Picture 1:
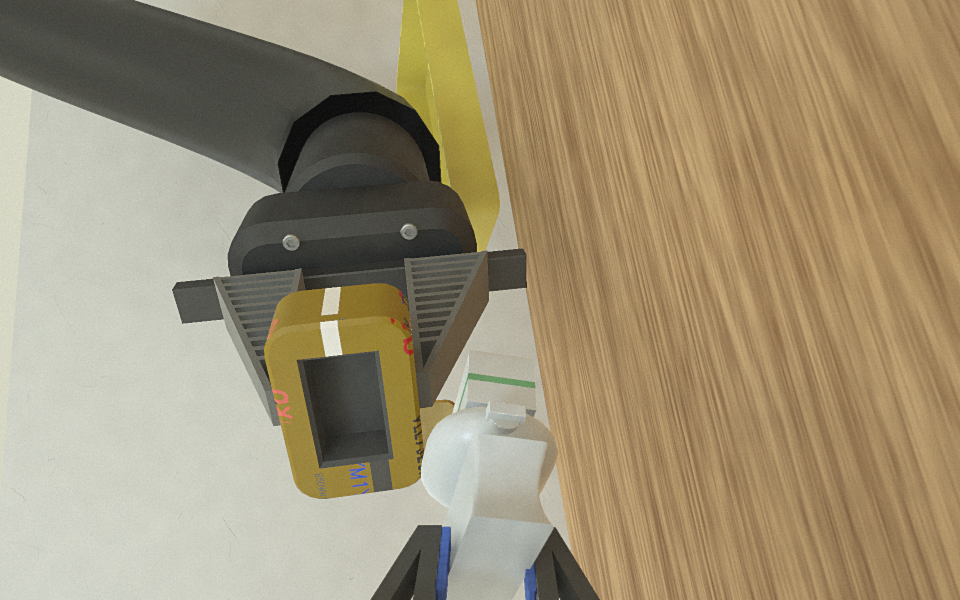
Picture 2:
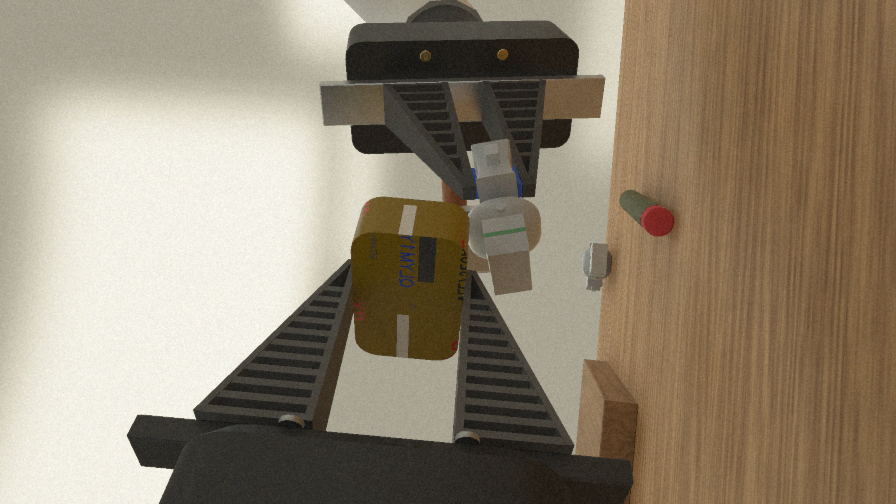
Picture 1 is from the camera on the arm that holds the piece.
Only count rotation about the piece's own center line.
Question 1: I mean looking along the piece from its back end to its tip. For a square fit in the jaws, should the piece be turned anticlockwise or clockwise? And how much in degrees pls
anticlockwise, 11 deg

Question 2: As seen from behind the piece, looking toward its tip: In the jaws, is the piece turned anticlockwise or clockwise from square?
clockwise

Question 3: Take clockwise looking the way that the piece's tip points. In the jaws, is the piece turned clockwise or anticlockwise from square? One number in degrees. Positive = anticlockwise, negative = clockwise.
-11

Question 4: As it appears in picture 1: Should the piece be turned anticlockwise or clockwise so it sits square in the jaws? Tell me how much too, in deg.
anticlockwise, 11 deg
